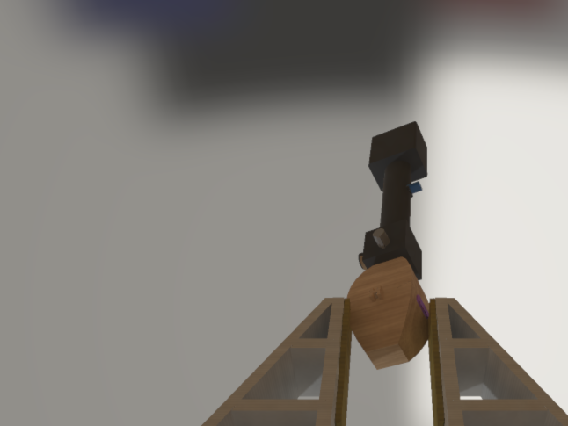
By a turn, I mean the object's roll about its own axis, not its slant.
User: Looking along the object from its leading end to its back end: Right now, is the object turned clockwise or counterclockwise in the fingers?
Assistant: clockwise
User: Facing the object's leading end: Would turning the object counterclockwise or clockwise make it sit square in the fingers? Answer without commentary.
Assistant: counterclockwise
